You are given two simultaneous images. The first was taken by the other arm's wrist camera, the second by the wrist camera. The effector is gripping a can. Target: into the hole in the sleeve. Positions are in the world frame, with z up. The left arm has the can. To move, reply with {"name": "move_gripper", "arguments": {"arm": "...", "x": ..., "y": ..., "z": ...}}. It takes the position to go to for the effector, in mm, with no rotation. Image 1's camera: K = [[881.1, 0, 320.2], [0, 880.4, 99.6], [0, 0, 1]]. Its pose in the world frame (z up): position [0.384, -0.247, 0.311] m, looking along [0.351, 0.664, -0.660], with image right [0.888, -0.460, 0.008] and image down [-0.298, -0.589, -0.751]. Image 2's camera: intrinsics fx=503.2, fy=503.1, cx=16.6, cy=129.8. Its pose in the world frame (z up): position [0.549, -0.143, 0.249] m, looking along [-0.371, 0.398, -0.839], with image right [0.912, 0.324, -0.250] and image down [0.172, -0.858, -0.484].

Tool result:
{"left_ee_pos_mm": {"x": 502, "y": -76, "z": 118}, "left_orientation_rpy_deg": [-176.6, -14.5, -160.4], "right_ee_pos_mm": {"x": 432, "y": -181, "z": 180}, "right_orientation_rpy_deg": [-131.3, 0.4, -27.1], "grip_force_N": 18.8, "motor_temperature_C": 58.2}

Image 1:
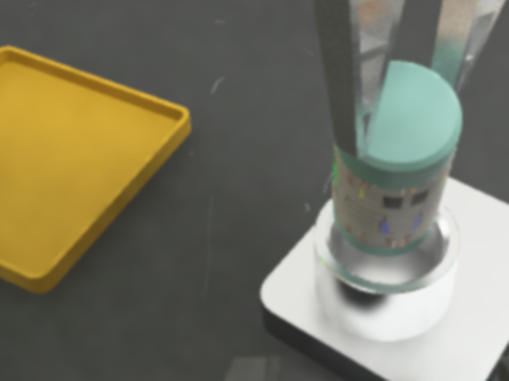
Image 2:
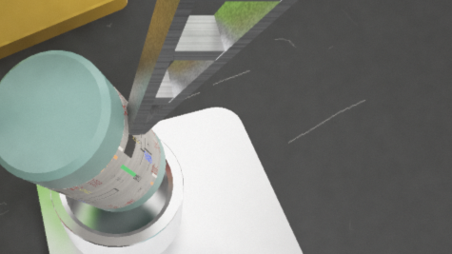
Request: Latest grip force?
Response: 18.8 N
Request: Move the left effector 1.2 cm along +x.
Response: {"name": "move_gripper", "arguments": {"arm": "left", "x": 514, "y": -76, "z": 118}}
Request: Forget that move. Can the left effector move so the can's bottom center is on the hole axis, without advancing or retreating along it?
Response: {"name": "move_gripper", "arguments": {"arm": "left", "x": 501, "y": -81, "z": 118}}
